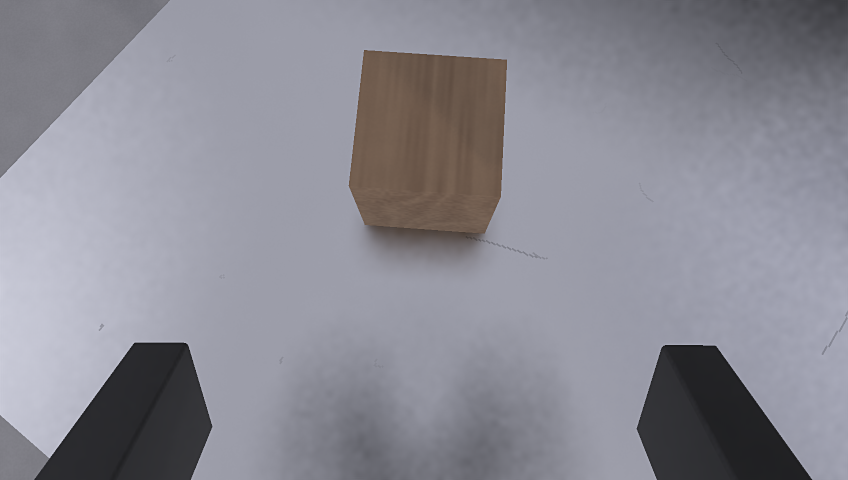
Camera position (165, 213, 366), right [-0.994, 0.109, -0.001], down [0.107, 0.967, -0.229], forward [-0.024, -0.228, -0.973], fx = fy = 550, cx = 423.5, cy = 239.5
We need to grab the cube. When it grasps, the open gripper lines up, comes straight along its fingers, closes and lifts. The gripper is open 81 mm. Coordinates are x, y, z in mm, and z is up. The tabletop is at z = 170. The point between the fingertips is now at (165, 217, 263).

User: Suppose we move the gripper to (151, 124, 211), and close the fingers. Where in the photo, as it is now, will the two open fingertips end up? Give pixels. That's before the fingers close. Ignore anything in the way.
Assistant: (307, 73) and (566, 74)

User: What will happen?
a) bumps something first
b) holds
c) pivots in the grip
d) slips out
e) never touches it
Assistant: b

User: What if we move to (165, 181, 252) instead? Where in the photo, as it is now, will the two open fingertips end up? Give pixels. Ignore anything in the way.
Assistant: (218, 214) and (594, 216)

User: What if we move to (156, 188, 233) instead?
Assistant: (282, 260) and (611, 262)

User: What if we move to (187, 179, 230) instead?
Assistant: (161, 239) and (482, 241)
